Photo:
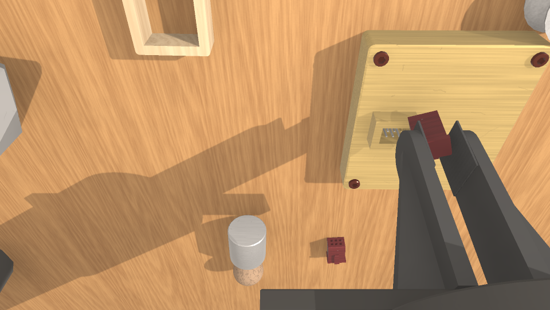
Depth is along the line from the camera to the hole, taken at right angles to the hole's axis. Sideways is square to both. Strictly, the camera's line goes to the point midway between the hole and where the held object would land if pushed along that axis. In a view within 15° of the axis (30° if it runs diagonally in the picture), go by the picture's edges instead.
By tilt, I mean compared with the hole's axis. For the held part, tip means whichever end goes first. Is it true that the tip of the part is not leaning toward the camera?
Yes
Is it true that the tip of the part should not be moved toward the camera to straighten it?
No
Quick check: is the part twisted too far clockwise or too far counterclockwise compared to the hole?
counterclockwise
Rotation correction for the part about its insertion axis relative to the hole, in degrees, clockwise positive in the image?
+22
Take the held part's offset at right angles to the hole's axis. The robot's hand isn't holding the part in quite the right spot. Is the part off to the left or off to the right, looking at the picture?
It's off to the right.
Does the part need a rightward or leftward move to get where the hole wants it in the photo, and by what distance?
Leftward, 13.5 mm
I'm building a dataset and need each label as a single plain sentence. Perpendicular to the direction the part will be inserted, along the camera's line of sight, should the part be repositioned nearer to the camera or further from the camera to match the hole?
It should be repositioned further from the camera.
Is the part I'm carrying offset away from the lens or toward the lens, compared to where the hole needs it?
It's offset toward the lens.
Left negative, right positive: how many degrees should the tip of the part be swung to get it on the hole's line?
-5°
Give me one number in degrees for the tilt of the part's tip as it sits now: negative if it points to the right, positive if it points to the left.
-5°
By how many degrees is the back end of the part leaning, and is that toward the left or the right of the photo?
5°, toward the left.
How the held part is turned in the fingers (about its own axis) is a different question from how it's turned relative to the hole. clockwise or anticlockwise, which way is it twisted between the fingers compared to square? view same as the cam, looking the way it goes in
anticlockwise
